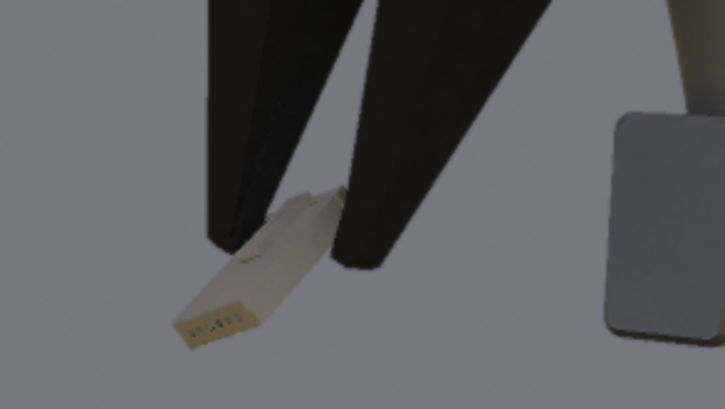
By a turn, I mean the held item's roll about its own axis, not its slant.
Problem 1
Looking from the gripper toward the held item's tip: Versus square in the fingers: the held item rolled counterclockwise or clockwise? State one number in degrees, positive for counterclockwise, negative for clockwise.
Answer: -23
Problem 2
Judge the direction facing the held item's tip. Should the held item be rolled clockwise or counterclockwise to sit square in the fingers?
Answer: Clockwise
